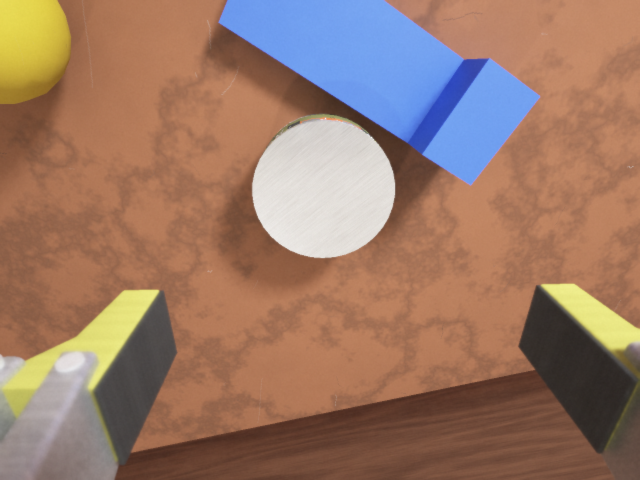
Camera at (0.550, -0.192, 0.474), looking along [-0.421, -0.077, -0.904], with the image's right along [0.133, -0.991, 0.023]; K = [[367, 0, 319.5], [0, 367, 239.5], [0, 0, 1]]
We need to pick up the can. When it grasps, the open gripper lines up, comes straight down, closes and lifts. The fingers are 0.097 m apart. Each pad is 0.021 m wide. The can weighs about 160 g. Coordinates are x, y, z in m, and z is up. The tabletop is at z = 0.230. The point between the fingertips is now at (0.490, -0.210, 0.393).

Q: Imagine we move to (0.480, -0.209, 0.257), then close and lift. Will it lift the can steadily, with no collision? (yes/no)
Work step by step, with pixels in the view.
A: Open fingertips: (246, 196) and (403, 194)
Their height above the table: 0.027 m
Way in: clear.
The fingers overlap it by 0.008 m from their tips.
Width at the pads: 0.084 m
Once gripped, the pads press on it head-on.
Weight: about 160 g
Center of mass: (323, 186), 0.003 m horizontally from the middle of where it's gripped
The pads can hold that.
Answer: yes

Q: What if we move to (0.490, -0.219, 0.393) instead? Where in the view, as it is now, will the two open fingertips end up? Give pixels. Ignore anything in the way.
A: (205, 325) and (557, 319)

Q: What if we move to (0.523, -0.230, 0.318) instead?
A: (277, 152) and (505, 150)

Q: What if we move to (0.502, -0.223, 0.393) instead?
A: (222, 288) and (591, 283)

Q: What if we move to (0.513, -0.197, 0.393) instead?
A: (114, 241) and (511, 236)
